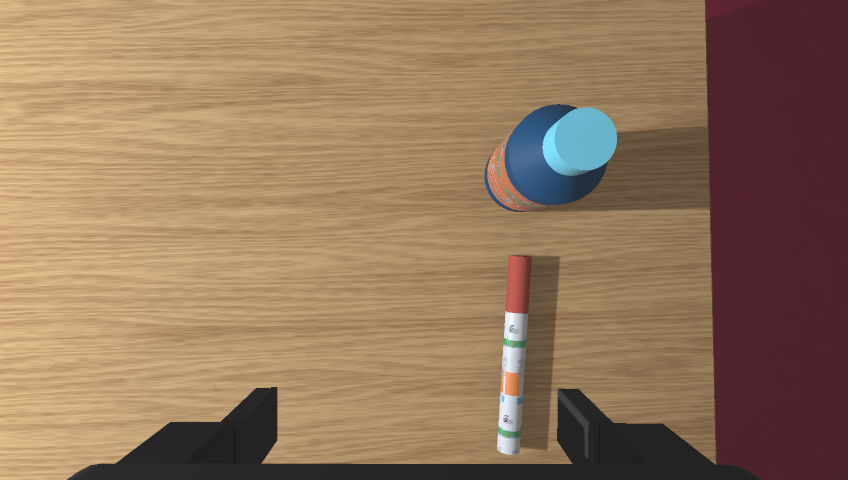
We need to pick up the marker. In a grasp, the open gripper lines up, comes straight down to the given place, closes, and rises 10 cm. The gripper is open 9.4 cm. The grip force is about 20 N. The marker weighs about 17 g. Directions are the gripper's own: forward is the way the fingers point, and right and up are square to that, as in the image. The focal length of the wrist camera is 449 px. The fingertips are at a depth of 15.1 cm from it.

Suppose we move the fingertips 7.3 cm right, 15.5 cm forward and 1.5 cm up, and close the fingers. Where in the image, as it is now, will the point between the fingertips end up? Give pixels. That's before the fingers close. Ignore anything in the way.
(526, 301)

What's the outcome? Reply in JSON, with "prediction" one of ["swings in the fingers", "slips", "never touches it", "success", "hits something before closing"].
{"prediction": "never touches it"}

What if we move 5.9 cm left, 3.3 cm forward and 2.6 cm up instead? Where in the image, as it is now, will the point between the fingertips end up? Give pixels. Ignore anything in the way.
(274, 317)

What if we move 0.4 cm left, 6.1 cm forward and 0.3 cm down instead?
(410, 368)

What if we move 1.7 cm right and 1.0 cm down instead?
(468, 444)

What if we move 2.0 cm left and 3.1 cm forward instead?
(368, 383)
